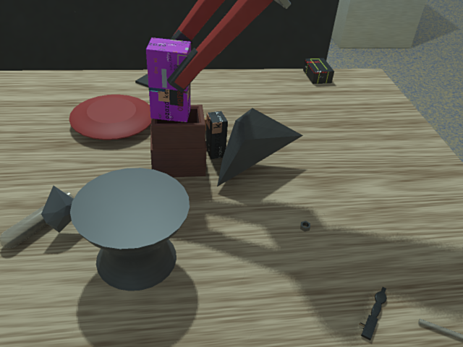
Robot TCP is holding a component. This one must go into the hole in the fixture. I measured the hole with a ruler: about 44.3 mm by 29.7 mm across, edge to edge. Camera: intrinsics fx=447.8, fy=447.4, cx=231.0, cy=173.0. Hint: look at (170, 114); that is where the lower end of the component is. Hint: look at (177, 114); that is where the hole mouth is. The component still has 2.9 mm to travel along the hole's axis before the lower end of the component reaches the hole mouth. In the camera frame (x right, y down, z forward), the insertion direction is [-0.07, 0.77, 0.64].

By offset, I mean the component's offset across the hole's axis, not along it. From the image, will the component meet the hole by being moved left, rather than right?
No
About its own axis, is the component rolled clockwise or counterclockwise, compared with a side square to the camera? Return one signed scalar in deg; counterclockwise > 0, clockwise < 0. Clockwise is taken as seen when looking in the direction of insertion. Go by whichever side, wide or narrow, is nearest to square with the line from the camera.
-12
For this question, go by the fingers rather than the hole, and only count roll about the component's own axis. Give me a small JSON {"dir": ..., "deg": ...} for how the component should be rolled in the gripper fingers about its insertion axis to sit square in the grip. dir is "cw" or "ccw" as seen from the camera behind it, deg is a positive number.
{"dir": "ccw", "deg": 29}
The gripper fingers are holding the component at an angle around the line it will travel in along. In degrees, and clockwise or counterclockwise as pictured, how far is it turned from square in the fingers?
29 degrees, clockwise
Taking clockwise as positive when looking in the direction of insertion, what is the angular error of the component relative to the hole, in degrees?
12°
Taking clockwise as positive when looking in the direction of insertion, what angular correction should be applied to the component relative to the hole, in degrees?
-12°
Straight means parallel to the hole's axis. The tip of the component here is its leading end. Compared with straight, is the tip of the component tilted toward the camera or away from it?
The tip is tilted 4° away from the camera.
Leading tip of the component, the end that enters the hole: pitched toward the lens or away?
Away
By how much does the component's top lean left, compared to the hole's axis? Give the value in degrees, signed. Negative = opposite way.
0
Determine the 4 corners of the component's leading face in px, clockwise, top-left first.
(155, 106), (189, 109), (186, 122), (151, 118)
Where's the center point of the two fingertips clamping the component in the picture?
(167, 76)
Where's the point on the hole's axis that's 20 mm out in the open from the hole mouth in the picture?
(177, 98)
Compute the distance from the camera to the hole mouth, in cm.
48.8 cm
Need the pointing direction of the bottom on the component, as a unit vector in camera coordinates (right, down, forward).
[-0.07, 0.72, 0.69]
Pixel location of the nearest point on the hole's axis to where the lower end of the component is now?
(177, 112)
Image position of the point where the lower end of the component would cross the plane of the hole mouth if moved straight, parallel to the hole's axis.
(171, 116)
